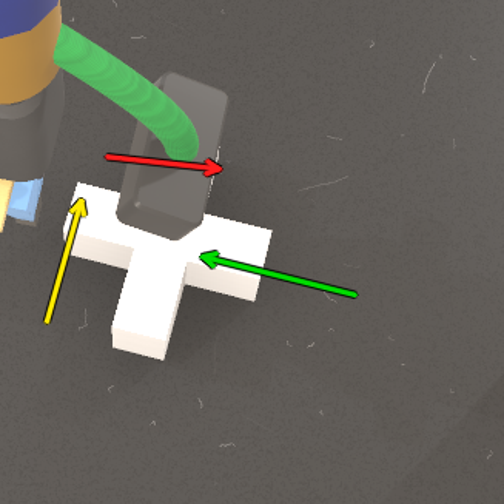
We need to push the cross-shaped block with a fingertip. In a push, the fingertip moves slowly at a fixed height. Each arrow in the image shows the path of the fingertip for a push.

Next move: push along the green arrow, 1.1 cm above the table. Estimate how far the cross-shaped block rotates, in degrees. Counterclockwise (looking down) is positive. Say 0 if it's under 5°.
0
